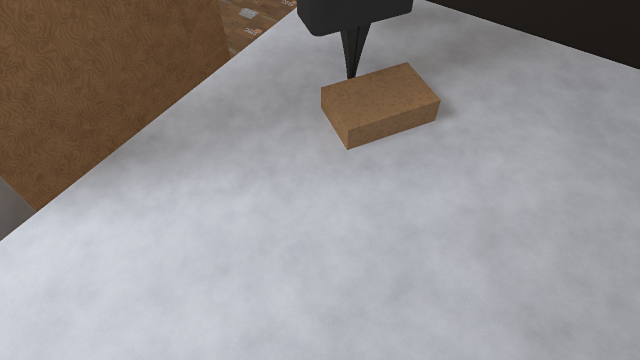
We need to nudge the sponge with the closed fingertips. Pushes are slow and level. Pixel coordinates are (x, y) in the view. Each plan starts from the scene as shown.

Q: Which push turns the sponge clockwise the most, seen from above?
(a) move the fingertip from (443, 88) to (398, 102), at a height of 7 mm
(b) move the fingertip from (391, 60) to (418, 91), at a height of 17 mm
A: (b)

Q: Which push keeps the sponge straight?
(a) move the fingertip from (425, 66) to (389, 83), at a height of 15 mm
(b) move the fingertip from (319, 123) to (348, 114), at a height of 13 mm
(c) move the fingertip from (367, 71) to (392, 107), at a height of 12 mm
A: (b)

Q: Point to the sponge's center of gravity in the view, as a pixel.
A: (378, 104)
